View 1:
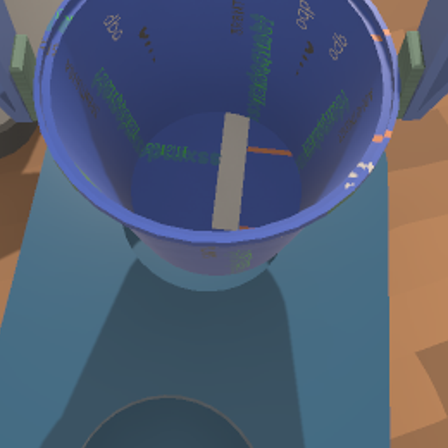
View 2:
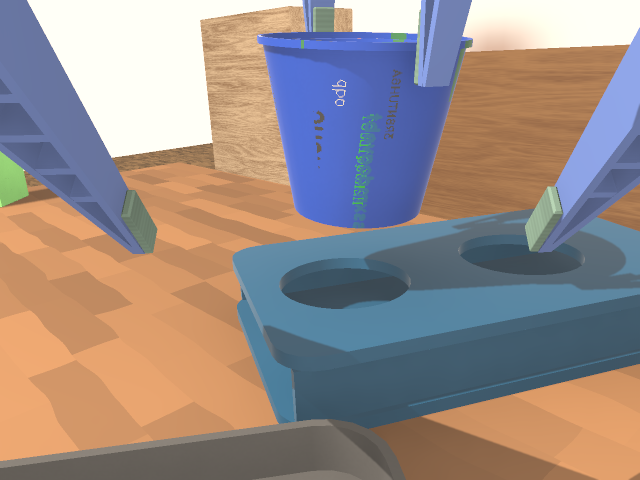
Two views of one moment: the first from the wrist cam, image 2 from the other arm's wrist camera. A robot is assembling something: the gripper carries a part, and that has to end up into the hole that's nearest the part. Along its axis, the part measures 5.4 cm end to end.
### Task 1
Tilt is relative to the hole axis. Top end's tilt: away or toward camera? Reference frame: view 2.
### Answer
toward

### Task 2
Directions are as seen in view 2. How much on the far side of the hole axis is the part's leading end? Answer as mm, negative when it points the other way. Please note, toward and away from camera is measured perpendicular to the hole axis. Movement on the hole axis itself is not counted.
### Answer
3

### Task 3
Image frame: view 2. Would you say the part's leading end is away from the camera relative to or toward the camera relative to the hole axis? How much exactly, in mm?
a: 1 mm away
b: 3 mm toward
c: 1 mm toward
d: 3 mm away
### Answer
d

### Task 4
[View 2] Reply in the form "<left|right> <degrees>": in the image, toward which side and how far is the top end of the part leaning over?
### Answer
right 3

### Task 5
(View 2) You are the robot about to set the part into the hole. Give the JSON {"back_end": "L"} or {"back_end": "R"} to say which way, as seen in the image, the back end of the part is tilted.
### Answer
{"back_end": "R"}
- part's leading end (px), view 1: [215, 188]
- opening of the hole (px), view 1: [205, 208]
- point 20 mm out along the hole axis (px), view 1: [211, 177]
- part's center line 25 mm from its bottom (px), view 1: [215, 140]
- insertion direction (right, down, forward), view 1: [-0.06, 0.50, 0.86]
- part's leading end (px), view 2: [356, 205]
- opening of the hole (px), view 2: [344, 280]
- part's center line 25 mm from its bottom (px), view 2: [359, 131]
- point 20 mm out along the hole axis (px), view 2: [343, 225]
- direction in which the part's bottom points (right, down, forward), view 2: [-0.01, 0.92, 0.39]
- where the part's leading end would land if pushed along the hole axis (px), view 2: [358, 277]
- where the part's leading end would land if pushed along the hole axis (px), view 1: [206, 227]
